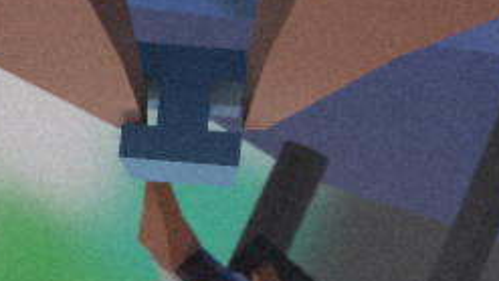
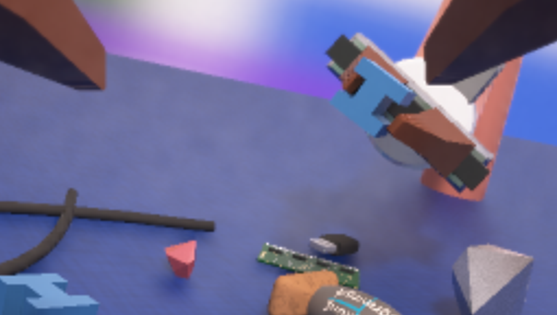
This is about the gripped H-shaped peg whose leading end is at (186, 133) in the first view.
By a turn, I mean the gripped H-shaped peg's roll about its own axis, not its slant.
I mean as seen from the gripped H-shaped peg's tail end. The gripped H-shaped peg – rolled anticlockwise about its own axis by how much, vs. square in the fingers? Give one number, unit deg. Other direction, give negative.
-5.7

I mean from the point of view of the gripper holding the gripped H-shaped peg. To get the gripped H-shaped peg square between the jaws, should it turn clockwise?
no
